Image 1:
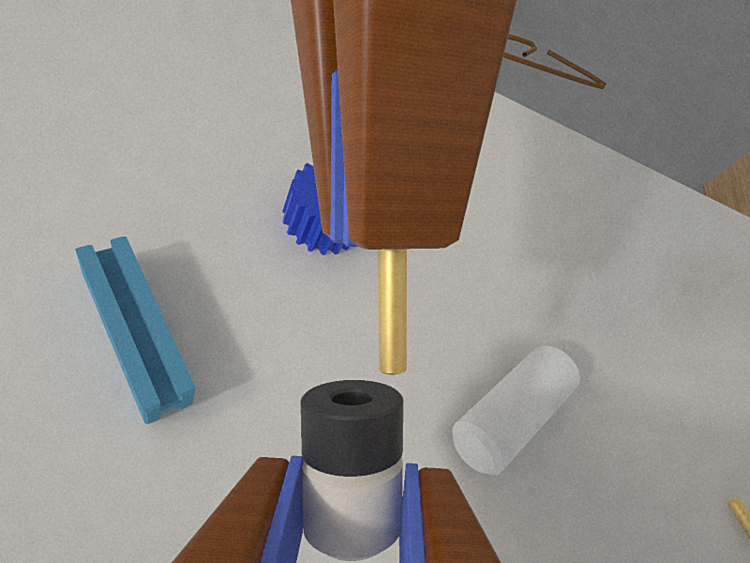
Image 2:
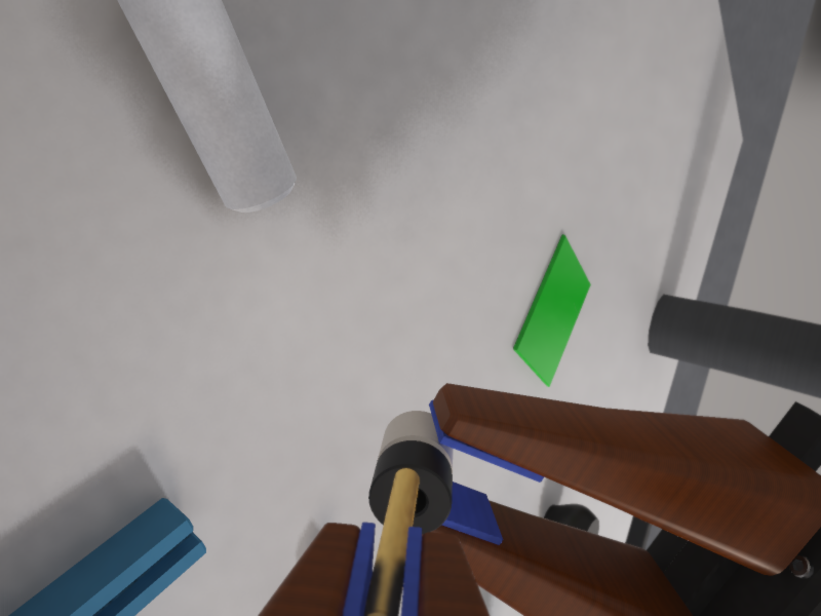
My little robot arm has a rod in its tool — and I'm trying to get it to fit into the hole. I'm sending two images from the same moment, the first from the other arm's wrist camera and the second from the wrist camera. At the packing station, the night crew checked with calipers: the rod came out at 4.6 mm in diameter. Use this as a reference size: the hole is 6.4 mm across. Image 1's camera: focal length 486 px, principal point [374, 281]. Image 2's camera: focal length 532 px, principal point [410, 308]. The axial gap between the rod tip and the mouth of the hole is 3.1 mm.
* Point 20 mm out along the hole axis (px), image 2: [398, 581]
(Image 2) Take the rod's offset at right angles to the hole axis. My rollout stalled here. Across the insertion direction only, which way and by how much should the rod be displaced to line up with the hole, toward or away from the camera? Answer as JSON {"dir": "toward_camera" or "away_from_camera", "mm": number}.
{"dir": "away_from_camera", "mm": 7.3}
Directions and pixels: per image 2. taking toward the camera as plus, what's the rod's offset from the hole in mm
+7.3 mm
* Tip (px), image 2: [407, 478]
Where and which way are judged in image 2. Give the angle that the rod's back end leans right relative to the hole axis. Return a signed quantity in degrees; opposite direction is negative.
-1
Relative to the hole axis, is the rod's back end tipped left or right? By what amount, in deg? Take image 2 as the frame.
Left, 1°
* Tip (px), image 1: [392, 370]
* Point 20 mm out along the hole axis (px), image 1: [351, 271]
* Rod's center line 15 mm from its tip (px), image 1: [392, 280]
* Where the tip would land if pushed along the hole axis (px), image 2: [408, 468]
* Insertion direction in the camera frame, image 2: [0.09, -0.29, 0.95]
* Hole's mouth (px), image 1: [352, 396]
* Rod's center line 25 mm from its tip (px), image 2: [386, 583]
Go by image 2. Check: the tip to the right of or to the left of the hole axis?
Left
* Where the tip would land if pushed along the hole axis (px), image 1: [392, 388]
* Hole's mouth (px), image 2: [409, 501]
